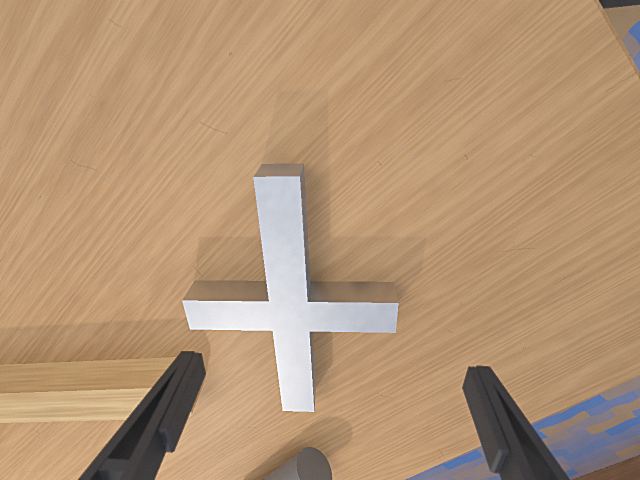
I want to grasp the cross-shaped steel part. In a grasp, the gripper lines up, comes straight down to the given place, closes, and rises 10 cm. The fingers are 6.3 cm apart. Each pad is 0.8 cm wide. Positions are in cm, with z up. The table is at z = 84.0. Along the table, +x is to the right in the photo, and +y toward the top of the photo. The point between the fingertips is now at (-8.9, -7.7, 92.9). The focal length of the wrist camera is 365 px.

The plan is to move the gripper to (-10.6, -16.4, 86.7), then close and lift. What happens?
The fingers miss it, and close on air.

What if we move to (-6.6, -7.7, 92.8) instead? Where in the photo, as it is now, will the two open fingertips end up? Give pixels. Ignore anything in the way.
(295, 364) and (560, 378)
